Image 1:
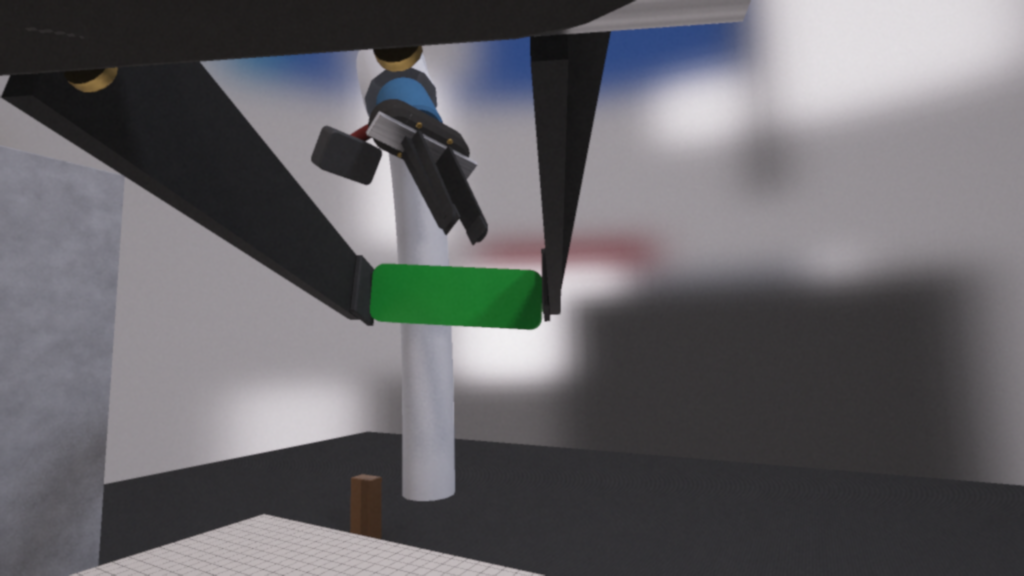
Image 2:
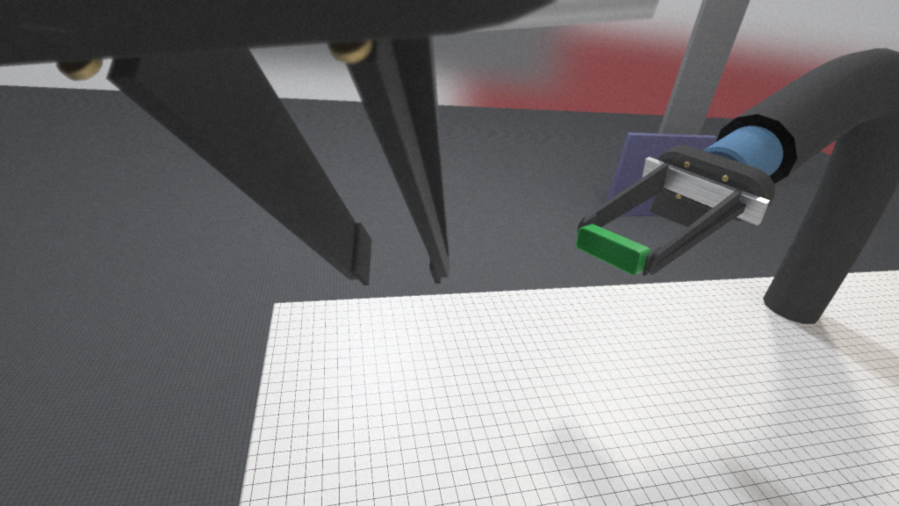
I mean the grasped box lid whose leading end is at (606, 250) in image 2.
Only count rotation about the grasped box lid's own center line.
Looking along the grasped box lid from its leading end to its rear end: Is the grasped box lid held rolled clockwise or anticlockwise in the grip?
anticlockwise
